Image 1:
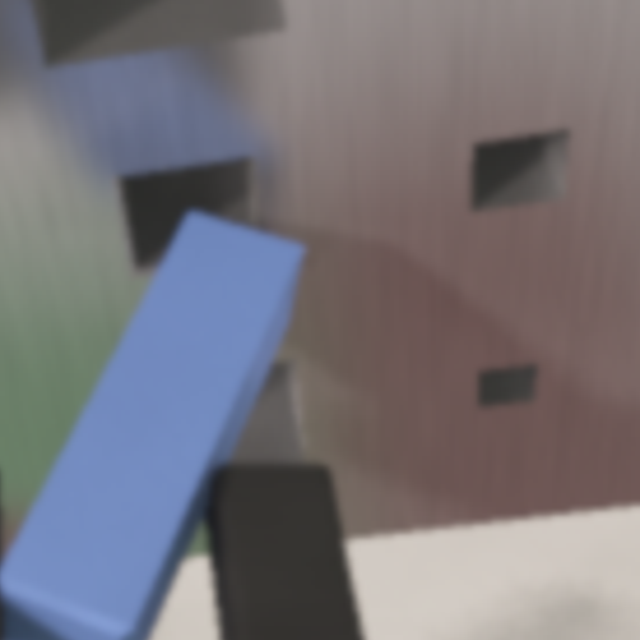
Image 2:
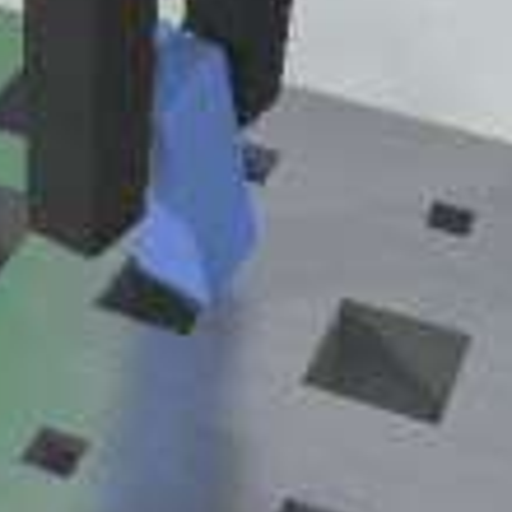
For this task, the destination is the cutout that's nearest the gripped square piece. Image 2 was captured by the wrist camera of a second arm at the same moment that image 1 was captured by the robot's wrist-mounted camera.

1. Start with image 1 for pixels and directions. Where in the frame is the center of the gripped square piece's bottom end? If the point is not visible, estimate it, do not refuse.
[242, 262]
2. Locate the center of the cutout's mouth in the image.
[190, 219]
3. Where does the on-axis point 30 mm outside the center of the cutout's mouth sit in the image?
[224, 453]
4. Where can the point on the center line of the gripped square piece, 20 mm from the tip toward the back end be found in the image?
[171, 411]
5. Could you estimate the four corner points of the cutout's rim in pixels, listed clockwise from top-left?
[117, 180], [250, 160], [260, 256], [135, 273]
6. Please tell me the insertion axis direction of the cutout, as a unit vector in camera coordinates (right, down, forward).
[-0.01, -0.68, 0.73]
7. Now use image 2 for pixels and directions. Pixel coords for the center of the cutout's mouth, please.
[161, 289]
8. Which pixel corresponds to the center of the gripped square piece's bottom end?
[199, 256]
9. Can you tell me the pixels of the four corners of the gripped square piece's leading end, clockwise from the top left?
[187, 211], [250, 243], [211, 302], [148, 269]
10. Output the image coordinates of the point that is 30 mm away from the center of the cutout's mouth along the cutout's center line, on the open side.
[168, 99]
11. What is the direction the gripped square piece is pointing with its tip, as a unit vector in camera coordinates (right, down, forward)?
[0.09, 0.36, 0.93]
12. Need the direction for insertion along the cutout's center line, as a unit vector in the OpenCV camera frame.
[-0.07, 0.71, 0.70]
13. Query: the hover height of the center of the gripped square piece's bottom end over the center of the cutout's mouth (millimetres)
4
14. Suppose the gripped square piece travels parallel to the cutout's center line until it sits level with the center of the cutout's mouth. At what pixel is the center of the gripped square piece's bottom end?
[198, 277]
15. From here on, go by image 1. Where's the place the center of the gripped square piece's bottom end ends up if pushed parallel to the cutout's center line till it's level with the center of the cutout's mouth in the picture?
[238, 238]
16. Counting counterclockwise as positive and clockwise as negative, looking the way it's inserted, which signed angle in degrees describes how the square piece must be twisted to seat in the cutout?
11°
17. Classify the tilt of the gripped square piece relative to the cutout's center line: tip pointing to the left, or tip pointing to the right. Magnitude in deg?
26 deg right
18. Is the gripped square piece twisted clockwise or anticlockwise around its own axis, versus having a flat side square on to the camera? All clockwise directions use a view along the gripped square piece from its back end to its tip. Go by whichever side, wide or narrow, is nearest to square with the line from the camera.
anticlockwise
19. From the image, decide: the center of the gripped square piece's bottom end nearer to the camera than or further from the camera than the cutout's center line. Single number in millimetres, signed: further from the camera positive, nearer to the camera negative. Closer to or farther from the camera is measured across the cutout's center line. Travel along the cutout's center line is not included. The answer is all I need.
4
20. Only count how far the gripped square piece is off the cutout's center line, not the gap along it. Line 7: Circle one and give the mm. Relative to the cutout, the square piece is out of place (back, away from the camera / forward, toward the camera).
Back, away from the camera, 4 mm
